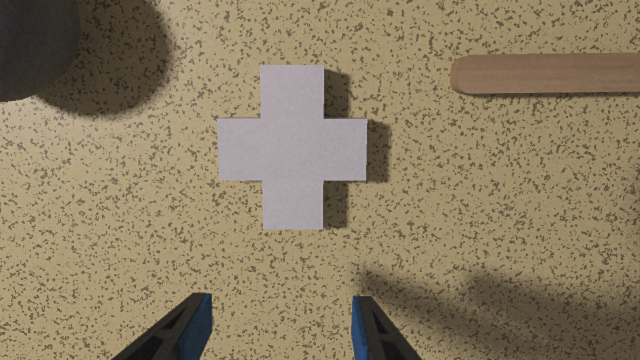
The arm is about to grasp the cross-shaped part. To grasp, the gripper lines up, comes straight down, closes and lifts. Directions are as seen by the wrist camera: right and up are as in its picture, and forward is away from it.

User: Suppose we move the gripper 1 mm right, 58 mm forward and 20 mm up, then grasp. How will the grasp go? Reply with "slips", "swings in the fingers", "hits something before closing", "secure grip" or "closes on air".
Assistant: closes on air

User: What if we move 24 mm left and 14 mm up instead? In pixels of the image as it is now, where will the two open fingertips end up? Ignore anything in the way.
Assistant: [143, 271] and [282, 274]

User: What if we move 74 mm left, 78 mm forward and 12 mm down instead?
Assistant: [108, 290] and [199, 291]

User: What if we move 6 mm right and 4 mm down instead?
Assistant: [229, 323] and [368, 326]
